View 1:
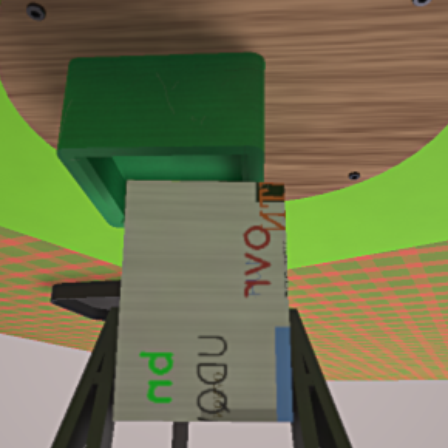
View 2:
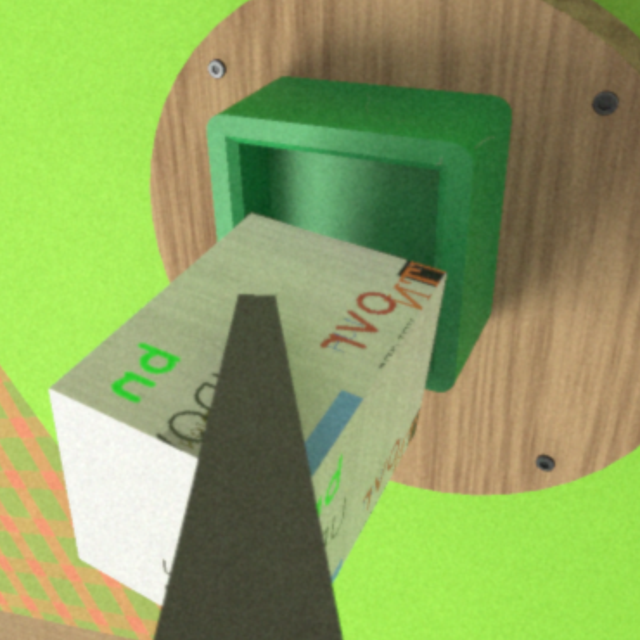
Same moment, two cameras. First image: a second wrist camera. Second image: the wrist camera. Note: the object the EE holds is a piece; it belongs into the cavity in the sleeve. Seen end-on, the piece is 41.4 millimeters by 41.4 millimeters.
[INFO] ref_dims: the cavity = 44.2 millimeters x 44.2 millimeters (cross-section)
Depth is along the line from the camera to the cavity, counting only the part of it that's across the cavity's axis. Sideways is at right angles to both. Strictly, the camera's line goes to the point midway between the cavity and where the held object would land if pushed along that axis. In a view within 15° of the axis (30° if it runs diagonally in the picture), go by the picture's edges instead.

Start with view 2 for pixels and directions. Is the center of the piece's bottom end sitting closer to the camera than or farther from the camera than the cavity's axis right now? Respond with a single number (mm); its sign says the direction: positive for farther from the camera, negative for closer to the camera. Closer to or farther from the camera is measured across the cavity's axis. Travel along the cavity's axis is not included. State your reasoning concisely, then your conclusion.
View 2: leading end at (335, 324), cavity at (329, 255)
View 1: leading end at (205, 212), cavity at (173, 194)
Let g be the gap along the axis, d the offset away from view 2's camera, and s the offset to the right in view 2
s ≈ 10.4 mm
In view 2 it looks 9.8 mm out along the axis: 0.61 g + 0.79 d - 0.04 s = 9.8
In view 1 it looks 4.7 mm out along the axis: 0.9 g + 0.17 d - 0.39 s = 4.7
Solving: g = 8.5 mm, d = 6.3 mm
Final answer: 6.3
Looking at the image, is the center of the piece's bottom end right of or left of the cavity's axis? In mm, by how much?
Right, 10.4 mm
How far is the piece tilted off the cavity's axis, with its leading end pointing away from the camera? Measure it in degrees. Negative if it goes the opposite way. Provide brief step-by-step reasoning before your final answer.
If it were straight, the piece would be seen about 41° from end-on
It's seen about 43° from end-on
Its back end leans 43 - 41 = 2° farther from the camera, so its leading end points closer to the camera
Final answer: -2
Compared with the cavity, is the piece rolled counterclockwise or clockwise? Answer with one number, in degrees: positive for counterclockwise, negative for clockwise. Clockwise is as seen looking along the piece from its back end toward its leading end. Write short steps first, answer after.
Across its leading end, its midline runs from (250, 294) to (430, 357)
Matched to the cavity, that would run from (250, 302) to (431, 349)
So it's rolled about 6° clockwise
Final answer: -6
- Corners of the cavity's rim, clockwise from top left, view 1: (83, 160), (240, 158), (244, 221), (123, 221)
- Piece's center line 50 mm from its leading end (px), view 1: (203, 380)
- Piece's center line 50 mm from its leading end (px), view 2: (206, 487)
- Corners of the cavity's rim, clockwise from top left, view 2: (233, 145), (436, 174), (425, 364), (247, 318)
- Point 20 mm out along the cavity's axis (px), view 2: (286, 301)
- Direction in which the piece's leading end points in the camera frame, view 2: [0.51, -0.48, 0.71]
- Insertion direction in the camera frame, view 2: [0.50, -0.46, 0.73]
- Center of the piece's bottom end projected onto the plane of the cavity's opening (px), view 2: (351, 304)
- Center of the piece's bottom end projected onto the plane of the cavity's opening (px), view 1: (206, 187)
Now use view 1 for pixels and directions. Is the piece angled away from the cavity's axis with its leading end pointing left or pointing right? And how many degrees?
Left, 2°
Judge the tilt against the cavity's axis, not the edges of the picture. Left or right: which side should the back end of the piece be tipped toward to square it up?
Left
